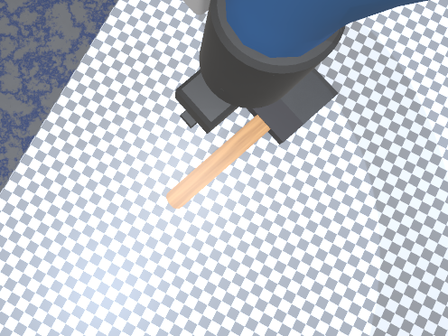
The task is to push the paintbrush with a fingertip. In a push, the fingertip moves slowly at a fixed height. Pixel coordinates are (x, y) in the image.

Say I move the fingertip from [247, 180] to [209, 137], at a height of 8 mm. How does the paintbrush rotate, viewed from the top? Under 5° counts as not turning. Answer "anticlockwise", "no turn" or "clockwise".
clockwise
